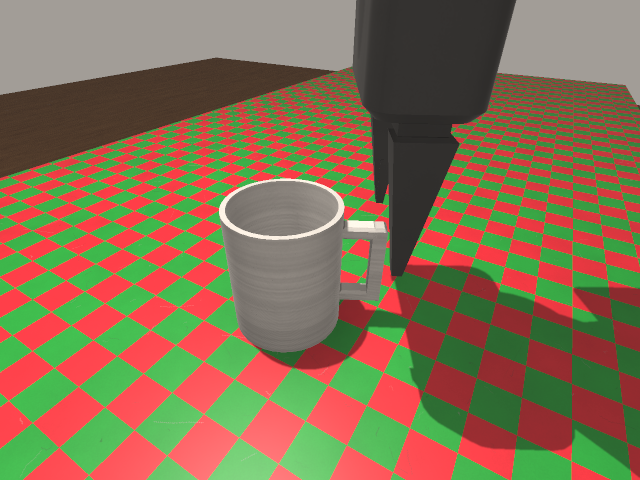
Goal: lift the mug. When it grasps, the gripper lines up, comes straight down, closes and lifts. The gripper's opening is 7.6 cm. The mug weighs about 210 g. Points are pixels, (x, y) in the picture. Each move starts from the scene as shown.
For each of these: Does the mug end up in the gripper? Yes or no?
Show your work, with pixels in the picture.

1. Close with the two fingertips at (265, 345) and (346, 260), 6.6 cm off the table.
Way in: clear.
Between the pads: nothing. They close 0.4 cm to the side of it.
Answer: No

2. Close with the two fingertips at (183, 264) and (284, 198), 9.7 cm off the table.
Way in: clear.
Between the pads: nothing. They close 0.6 cm short of it.
Answer: No

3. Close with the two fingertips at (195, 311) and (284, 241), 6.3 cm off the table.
Way in: clear.
The fingers overlap it by 2.8 cm from their tips.
Width at the pads: 0.3 cm
Once gripped, the pads press on it head-on.
Weight: about 210 g
Center of mass: (294, 271), 4.0 cm horizontally from the middle of where it's gripped
The pads can hold that.
Answer: Yes
